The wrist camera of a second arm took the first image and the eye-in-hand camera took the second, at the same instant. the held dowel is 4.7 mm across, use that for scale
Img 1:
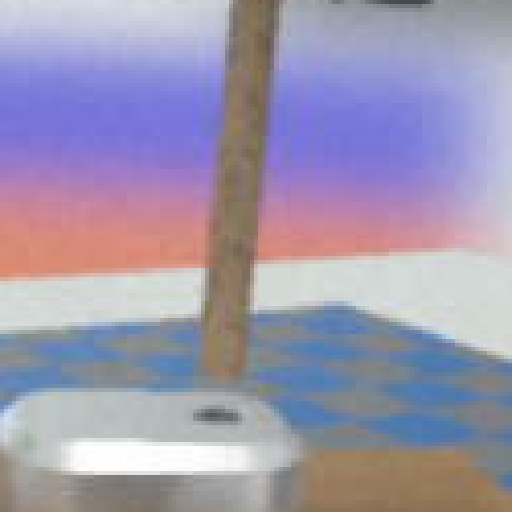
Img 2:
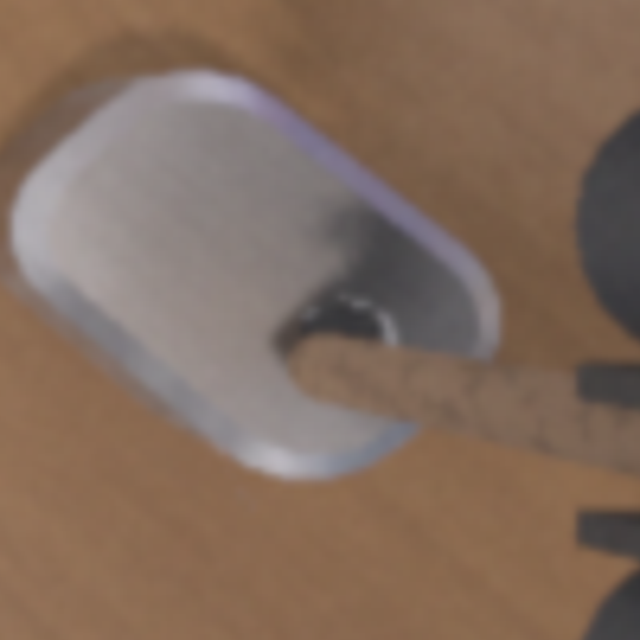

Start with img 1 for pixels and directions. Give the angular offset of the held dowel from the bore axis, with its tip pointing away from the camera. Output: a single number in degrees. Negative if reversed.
-6
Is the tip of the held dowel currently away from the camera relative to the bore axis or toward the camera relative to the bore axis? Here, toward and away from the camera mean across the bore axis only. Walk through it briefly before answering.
Img 1: tip at (219, 375), bore at (217, 415)
Img 2: tip at (327, 369), bore at (346, 337)
Let g be the gap along the axis, d the offset away from img 1's camera, and s the offset to the right in img 1
s ≈ -0.1 mm
In img 1 it looks 3.8 mm out along the axis: 0.95 g + 0.3 d = 3.8
In img 2 it looks 2.5 mm across the axis (down is positive): -0.79 d + 0.62 s = 2.5
Solving: g = 5.0 mm, d = -3.2 mm
=> Toward
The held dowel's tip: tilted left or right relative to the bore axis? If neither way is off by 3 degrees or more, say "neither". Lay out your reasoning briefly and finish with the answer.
Tip at (219, 375)
30 mm back along its center line: (249, 62)
If it were straight, that would be at (239, 61)
The difference has a component of 10.5 px right
At about 10.58 px/mm, that's 10.5 / 10.58 = 1.0 mm
Its rear end leans asin(1.0 / 30) = 2° that way, so its tip points left
=> neither
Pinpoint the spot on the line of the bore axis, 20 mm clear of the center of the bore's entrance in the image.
(230, 216)
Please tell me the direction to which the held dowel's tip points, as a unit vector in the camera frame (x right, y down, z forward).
[-0.10, 1.00, 0.01]
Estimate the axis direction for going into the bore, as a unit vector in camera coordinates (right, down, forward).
[-0.06, 0.99, 0.12]
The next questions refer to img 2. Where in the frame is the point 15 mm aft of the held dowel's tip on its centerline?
(456, 394)
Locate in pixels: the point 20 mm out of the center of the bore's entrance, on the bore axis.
(478, 375)
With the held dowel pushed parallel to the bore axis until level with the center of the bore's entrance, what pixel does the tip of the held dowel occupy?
(300, 360)
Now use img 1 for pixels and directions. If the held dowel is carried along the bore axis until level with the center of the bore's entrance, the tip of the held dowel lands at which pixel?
(215, 424)
